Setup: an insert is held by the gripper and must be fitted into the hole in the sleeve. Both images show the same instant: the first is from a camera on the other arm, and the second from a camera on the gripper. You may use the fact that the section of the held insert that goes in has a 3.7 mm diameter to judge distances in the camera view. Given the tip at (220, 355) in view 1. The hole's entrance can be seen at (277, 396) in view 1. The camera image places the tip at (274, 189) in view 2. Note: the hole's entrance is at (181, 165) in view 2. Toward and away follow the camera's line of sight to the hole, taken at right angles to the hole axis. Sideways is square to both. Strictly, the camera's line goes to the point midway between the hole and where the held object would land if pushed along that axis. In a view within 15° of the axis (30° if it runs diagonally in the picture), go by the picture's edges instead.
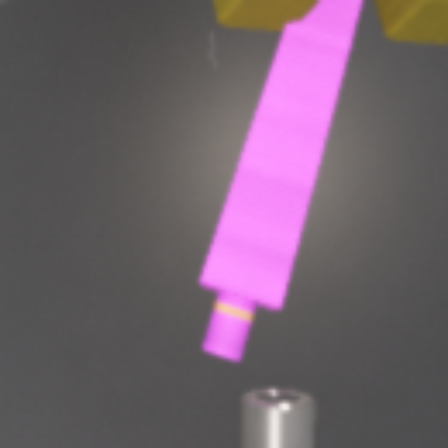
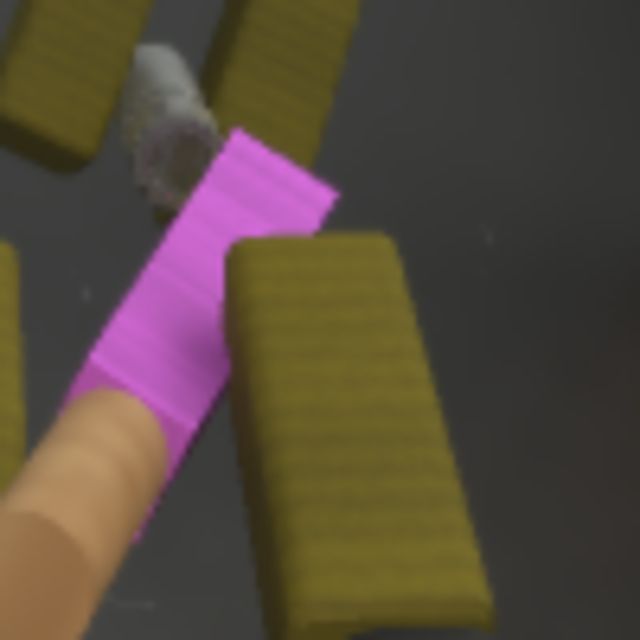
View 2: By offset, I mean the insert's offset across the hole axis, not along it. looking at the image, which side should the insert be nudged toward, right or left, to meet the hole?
left
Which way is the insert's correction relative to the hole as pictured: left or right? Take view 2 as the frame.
Left
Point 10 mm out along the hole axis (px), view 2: (198, 206)
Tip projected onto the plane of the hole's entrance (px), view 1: (219, 400)
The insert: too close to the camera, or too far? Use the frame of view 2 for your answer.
Too far
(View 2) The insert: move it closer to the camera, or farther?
Closer
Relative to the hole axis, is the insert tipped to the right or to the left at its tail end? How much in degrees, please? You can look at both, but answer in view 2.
17° left
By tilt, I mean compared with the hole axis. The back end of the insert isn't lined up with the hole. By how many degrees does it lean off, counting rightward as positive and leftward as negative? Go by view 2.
-17°
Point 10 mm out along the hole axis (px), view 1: (279, 288)
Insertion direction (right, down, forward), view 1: [-0.02, 0.99, -0.16]
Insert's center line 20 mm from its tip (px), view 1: (281, 153)
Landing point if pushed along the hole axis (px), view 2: (265, 173)
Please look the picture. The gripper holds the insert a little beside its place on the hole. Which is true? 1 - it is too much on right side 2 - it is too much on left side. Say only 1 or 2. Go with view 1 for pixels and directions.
2
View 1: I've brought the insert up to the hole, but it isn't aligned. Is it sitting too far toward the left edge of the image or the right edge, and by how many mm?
The left edge, 5.5 mm
